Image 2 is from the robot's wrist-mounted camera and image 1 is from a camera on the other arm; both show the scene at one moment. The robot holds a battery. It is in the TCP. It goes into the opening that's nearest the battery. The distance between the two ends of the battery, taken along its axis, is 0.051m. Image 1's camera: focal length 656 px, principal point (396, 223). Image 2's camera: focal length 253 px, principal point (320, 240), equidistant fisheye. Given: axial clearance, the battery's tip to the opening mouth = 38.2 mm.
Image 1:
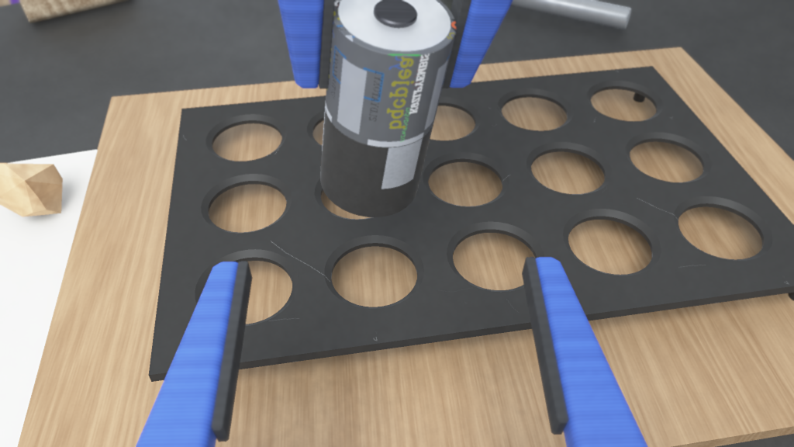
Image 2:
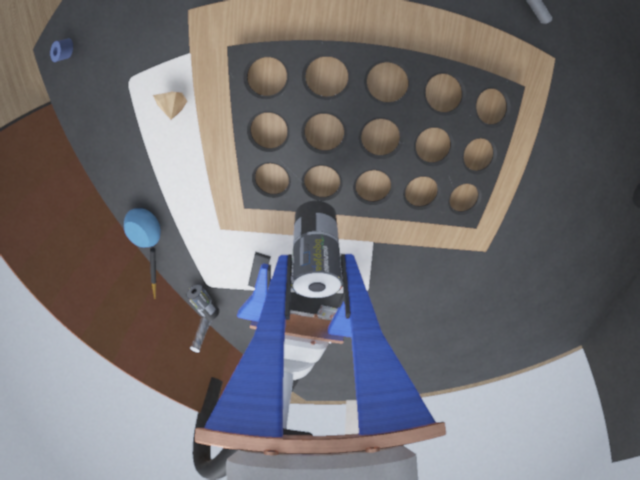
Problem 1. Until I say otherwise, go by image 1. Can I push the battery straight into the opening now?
Not yet. Swing the battery's rear end 8° left and 8° to the far side, pivoting on its tip. Move the battery 3 mm to the far side. Then push it straight in.
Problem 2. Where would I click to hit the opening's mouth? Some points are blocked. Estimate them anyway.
(374, 269)
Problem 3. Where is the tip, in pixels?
(369, 180)
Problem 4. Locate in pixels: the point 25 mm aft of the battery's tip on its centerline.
(380, 108)
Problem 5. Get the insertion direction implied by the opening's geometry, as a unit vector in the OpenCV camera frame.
[0.00, 0.73, 0.68]
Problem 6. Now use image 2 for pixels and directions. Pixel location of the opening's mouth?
(321, 183)
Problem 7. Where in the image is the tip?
(315, 216)
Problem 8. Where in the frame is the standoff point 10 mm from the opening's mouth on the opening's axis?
(320, 189)
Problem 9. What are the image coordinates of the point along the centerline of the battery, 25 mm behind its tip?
(316, 247)
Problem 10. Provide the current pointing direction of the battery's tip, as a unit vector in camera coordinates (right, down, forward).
[-0.03, -0.76, 0.65]
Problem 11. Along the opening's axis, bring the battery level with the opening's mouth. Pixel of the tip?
(320, 186)
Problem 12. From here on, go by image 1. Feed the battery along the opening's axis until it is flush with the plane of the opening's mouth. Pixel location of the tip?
(372, 277)
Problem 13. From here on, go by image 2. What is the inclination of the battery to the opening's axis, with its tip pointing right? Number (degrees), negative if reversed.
-8
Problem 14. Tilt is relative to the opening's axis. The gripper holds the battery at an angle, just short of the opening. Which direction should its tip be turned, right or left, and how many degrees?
Right, 8 degrees
